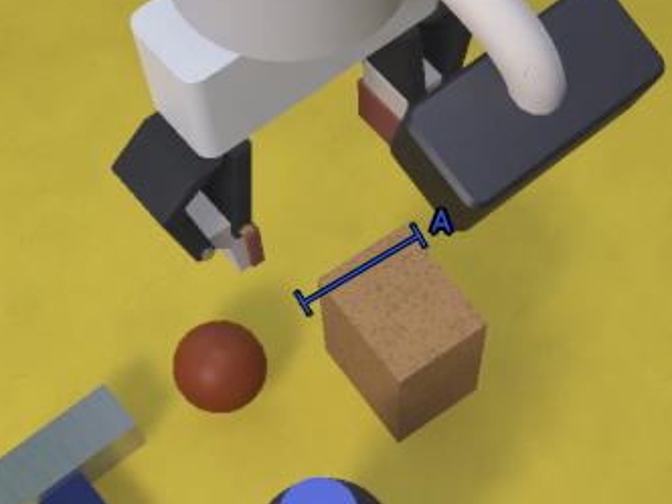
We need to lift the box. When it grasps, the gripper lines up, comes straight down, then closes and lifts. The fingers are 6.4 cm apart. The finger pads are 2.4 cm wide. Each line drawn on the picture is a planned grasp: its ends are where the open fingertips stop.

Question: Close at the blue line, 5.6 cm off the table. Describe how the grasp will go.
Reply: It's held firmly, and lifts cleanly.
